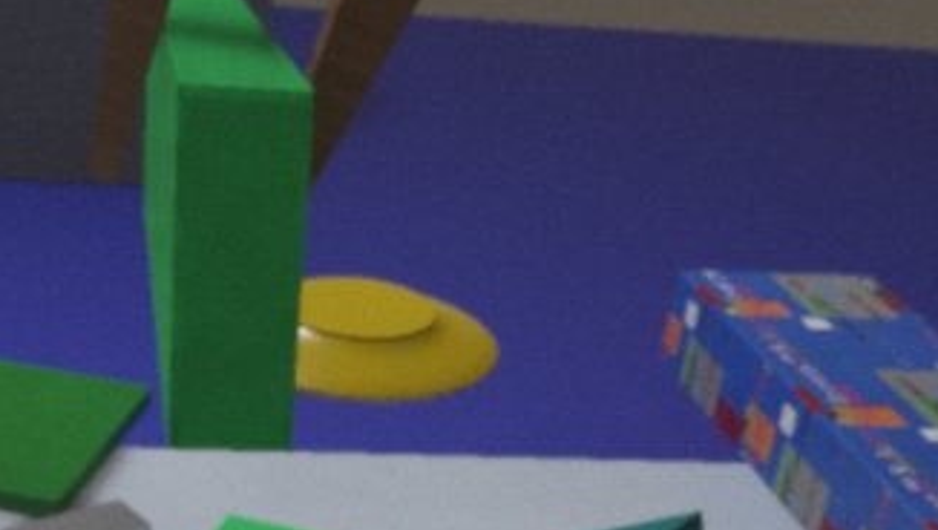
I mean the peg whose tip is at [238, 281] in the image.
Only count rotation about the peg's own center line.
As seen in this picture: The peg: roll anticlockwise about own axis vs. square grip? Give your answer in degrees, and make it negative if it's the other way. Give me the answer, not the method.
16.6
